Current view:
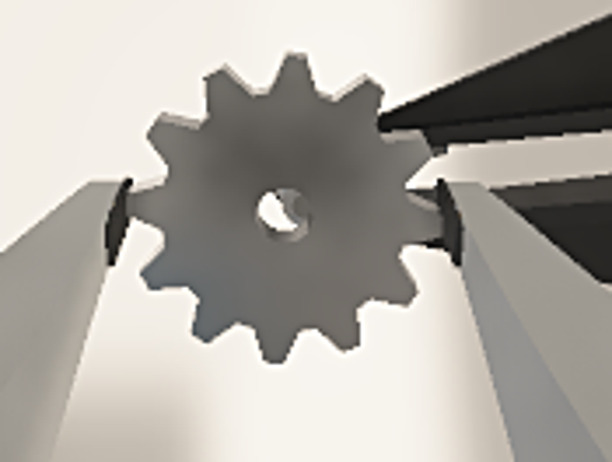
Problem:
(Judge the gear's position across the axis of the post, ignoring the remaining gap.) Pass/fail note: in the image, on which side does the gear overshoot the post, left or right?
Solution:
Left
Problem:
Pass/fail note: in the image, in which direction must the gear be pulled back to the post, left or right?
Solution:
Right
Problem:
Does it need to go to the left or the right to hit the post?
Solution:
right
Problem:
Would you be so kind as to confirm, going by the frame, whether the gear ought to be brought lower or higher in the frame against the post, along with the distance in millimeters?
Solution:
Lower, 0.9 mm
